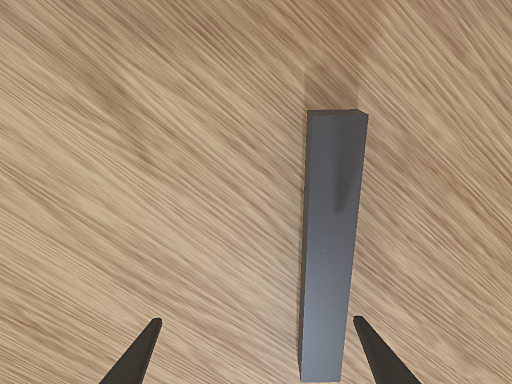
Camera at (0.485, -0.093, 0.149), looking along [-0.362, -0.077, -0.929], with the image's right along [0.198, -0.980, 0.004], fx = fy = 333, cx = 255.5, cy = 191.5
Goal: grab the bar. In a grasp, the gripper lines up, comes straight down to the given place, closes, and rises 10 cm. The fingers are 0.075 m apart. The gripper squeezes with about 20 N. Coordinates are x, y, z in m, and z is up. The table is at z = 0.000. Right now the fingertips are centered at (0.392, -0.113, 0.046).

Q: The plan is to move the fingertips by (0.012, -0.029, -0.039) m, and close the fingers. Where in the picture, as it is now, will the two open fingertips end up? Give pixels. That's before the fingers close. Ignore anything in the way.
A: (244, 253) and (395, 252)

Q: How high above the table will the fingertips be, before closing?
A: 0.007 m

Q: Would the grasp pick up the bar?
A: Yes

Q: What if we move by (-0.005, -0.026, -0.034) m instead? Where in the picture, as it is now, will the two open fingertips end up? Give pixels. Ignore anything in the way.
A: (231, 286) and (381, 284)

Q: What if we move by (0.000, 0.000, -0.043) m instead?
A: (183, 260) and (330, 258)

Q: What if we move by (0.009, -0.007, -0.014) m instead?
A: (188, 283) and (365, 281)
